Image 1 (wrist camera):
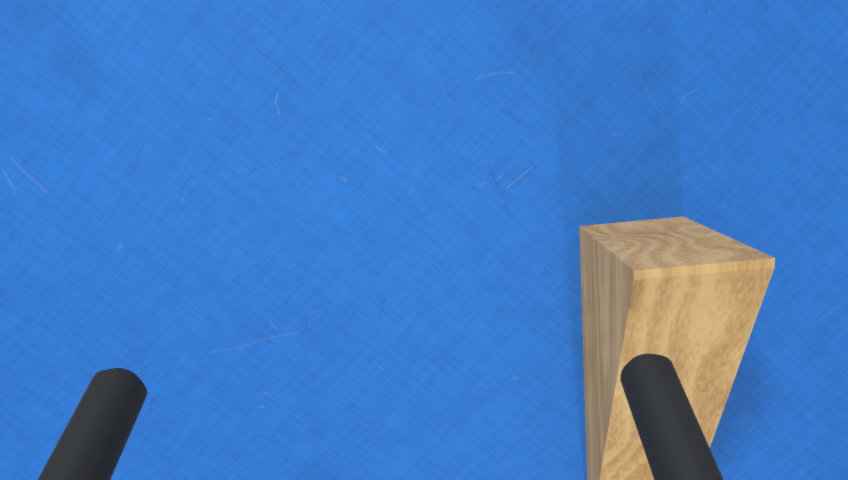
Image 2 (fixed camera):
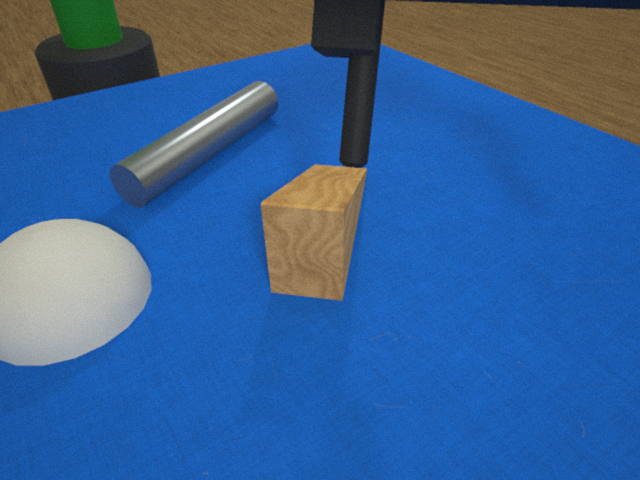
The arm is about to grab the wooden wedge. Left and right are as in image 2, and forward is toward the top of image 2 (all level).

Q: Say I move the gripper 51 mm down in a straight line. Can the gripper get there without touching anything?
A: No.
